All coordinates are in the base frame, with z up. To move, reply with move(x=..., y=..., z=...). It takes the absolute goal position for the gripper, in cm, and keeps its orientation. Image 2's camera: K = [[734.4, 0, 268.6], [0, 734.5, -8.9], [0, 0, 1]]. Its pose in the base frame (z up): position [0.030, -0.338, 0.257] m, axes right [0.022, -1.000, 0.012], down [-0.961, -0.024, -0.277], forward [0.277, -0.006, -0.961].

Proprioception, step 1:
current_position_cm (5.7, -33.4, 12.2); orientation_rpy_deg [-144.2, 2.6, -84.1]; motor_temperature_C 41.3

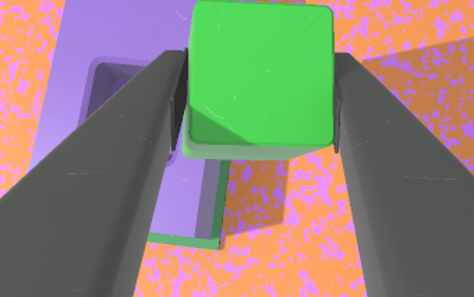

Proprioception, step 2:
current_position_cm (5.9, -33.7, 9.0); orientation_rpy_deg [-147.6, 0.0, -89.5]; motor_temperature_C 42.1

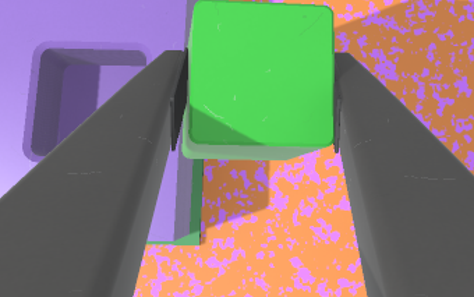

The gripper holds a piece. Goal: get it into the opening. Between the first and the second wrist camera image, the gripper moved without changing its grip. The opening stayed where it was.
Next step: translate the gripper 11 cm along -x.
move(x=-5.1, y=-33.7, z=9.0)

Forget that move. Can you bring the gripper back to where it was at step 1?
move(x=5.7, y=-33.4, z=12.2)

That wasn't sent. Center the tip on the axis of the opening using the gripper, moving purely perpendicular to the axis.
move(x=6.0, y=-29.5, z=9.0)
